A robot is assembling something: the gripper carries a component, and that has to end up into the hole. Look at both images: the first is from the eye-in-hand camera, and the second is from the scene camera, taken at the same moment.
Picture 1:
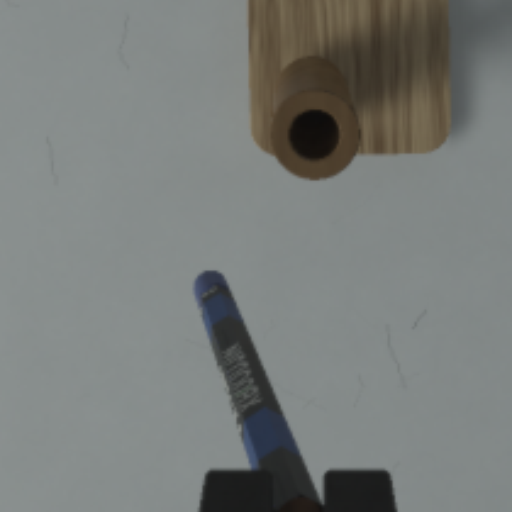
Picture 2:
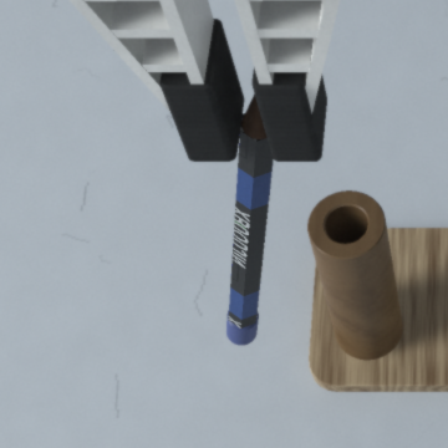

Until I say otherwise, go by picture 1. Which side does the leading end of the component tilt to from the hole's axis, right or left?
left
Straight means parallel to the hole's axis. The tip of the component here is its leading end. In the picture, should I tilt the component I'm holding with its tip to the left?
No
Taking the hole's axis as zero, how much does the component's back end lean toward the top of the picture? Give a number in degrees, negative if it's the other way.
-0.2
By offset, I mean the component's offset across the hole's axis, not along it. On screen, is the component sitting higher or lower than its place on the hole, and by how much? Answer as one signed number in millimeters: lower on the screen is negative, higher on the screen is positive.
-33.1 mm
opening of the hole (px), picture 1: (314, 134)
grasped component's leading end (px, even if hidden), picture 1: (209, 285)
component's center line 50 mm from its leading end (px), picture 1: (244, 377)
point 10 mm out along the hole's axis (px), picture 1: (315, 143)
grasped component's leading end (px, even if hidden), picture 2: (241, 332)
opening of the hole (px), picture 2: (346, 223)
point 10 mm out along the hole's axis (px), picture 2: (342, 204)
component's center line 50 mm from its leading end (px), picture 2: (249, 239)
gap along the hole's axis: 3.3 mm
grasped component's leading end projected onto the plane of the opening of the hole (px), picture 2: (243, 338)
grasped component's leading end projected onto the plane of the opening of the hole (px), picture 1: (210, 280)
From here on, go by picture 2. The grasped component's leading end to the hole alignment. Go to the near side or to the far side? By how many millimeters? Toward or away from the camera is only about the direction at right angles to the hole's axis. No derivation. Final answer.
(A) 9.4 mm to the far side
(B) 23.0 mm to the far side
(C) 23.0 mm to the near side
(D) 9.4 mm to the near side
B
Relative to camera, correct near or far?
Far
